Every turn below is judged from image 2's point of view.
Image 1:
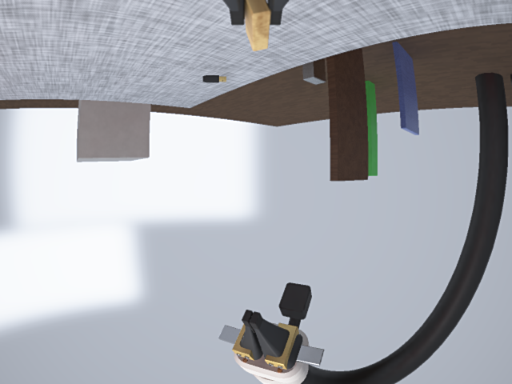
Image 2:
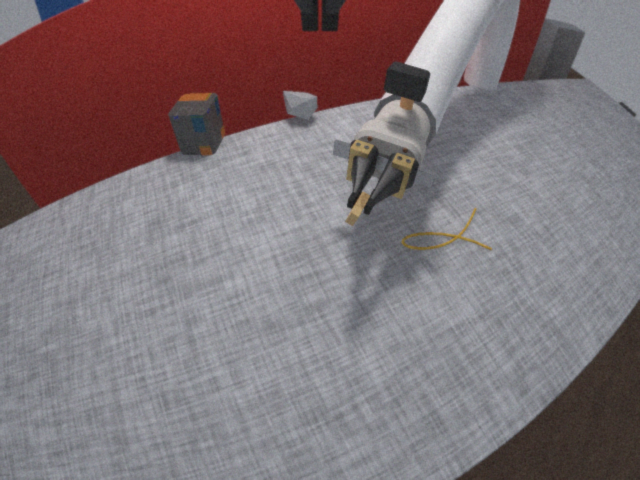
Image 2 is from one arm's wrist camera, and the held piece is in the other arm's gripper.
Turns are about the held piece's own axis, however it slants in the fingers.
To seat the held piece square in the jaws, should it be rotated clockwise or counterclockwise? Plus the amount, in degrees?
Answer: Counterclockwise, 16°
